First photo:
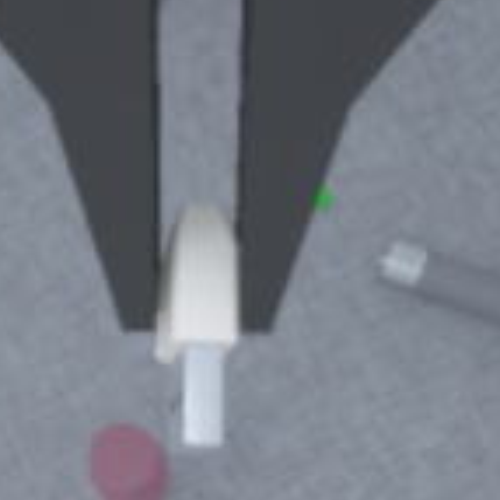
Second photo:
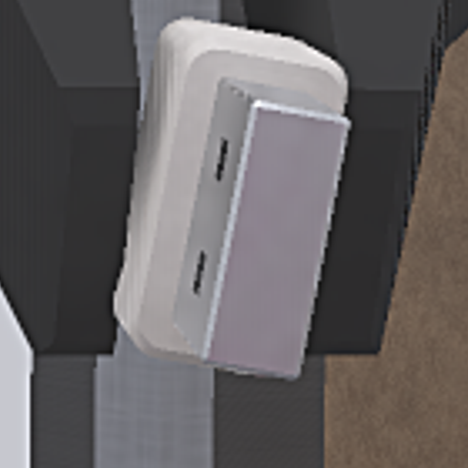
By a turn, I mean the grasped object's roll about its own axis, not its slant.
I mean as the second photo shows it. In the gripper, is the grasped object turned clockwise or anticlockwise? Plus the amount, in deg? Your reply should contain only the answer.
Clockwise, 9.9 deg
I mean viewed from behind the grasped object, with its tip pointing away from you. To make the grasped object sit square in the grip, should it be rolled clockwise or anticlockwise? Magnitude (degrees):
Clockwise, 9.9 deg
